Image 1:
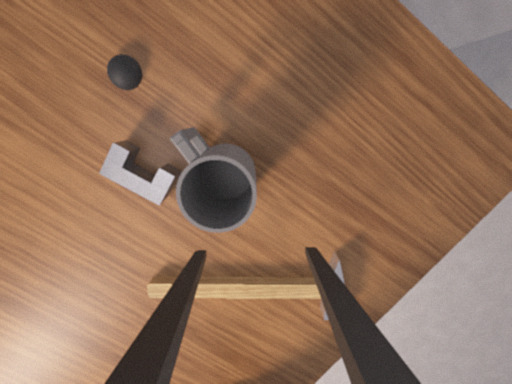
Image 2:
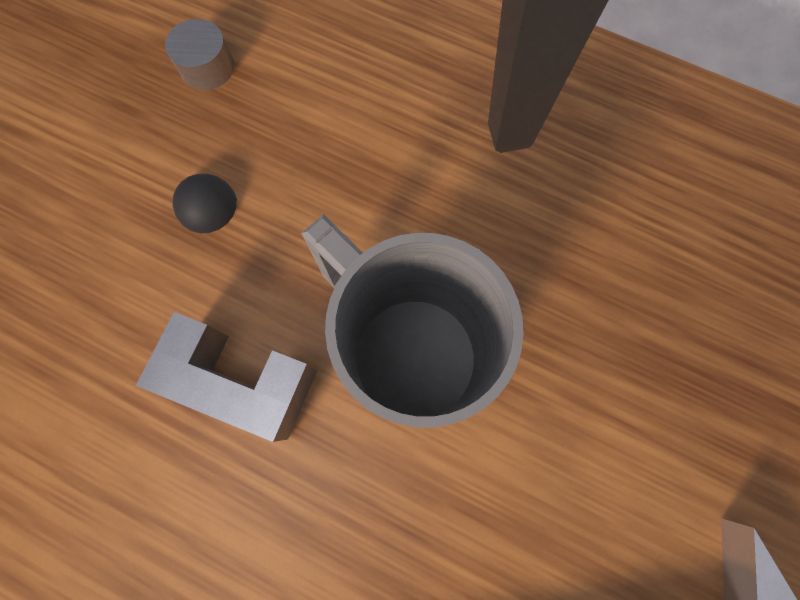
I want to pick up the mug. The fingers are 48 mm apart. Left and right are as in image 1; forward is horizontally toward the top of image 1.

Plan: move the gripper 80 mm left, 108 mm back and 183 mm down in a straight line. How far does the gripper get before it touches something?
All the way
